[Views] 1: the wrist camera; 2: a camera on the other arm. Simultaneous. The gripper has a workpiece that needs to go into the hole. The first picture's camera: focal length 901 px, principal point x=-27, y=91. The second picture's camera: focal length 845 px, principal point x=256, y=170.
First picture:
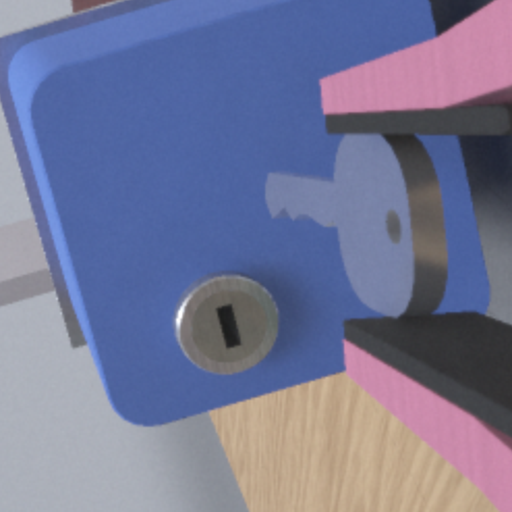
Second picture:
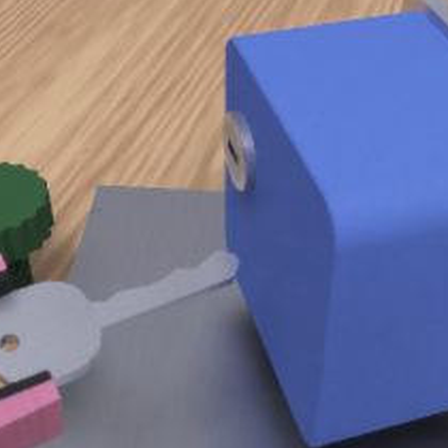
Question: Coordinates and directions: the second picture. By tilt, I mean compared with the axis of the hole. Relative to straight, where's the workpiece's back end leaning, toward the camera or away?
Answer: It's leaning toward the camera.
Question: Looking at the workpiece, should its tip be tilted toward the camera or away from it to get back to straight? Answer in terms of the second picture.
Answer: toward
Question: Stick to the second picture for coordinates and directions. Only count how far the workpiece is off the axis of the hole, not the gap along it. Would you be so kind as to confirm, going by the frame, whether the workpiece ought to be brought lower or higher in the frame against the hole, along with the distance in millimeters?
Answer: Higher, 25 mm
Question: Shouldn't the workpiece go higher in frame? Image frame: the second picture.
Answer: Yes
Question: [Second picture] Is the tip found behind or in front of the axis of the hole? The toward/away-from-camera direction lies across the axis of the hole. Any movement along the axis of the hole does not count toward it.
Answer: In front
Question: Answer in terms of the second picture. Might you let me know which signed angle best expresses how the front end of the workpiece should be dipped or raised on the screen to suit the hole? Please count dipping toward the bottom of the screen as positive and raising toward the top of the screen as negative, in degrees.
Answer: +8°
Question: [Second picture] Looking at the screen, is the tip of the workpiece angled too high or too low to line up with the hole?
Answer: Too high
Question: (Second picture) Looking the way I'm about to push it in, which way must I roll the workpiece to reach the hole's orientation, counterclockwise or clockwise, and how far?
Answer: Counterclockwise, 12°.
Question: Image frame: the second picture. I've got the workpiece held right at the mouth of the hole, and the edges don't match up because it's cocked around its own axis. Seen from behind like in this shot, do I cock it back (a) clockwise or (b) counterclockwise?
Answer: b
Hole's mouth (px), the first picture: x=228, y=326
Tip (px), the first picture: x=273, y=194
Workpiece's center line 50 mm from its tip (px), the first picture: x=404, y=224
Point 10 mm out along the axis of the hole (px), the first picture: x=247, y=349
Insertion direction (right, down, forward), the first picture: [-0.03, -0.15, 0.99]
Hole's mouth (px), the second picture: x=233, y=152
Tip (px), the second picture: x=236, y=261
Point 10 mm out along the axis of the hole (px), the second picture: x=192, y=159
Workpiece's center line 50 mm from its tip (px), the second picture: x=17, y=344
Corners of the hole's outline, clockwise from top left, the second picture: x=228, y=137, x=238, y=157, x=238, y=167, x=228, y=147
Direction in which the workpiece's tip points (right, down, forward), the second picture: [0.87, -0.29, 0.40]
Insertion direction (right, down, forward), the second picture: [0.95, -0.18, 0.25]
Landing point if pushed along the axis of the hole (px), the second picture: x=263, y=255
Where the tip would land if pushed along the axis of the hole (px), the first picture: x=260, y=185
